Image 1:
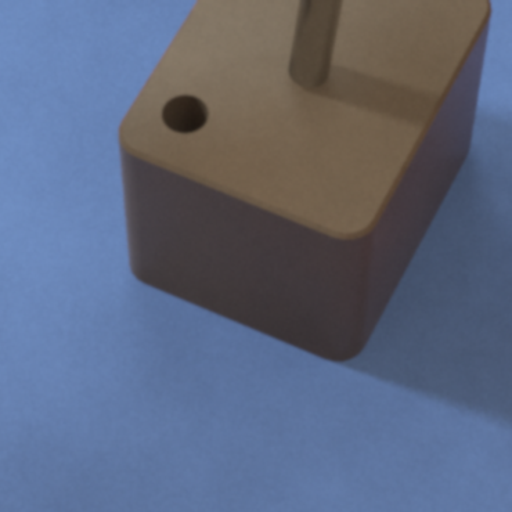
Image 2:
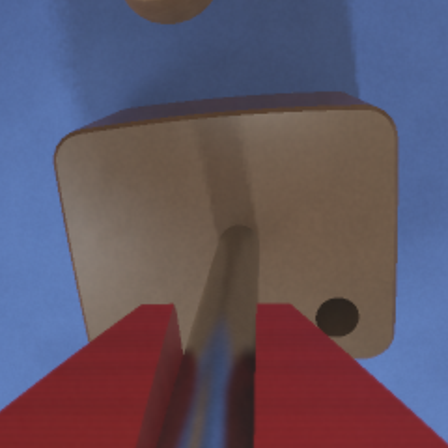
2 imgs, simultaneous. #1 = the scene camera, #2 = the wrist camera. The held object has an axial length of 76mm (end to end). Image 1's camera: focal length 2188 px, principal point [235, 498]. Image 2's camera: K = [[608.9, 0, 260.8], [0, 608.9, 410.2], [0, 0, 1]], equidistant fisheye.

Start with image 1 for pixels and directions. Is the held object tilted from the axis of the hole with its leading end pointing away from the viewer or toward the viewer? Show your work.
Leading end at [308, 72]
10 mm back along its center line: [315, 35]
If it were straight, that would be at [310, 33]
The difference has a component of 1.9 px toward the viewer
At about 5.07 px/mm, that's 1.9 / 5.07 = 0.4 mm
Its rear end leans asin(0.4 / 10) = 2° that way, so its leading end points away from the viewer
Answer: away

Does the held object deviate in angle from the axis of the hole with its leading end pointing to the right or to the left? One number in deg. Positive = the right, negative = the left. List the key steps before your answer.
Leading end at [308, 72]
10 mm back along its center line: [315, 35]
If it were straight, that would be at [310, 33]
The difference has a component of 4.8 px to the right
At about 6.34 px/mm, that's 4.8 / 6.34 = 0.8 mm
Its rear end leans asin(0.8 / 10) = 5° that way, so its leading end points to the left
Answer: -5

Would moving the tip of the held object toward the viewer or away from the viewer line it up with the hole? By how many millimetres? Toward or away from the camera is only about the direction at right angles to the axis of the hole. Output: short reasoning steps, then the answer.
Image 1: leading end at [308, 72], hole at [185, 114]
Image 2: leading end at [239, 244], hole at [337, 317]
Let g be the gap along the axis, d the offset away from image 1's camera, and s the offset to the right in image 1
s ≈ 19.9 mm
In image 1 it looks 5.8 mm out along the axis: 0.59 g + 0.8 d - 0.04 s = 5.8
In image 2 it looks -12.1 mm across the axis (right is positive): -0.98 d - 0.22 s = -12.1
Solving: g = 0.5 mm, d = 7.9 mm
Answer: 7.9 mm toward
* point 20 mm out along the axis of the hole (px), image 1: [182, 34]
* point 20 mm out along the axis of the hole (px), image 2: [352, 375]
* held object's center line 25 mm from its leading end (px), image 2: [231, 288]
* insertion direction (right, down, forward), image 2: [0.00, -0.55, 0.84]
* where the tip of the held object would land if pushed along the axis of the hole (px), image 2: [239, 243]
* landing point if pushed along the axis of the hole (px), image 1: [308, 74]
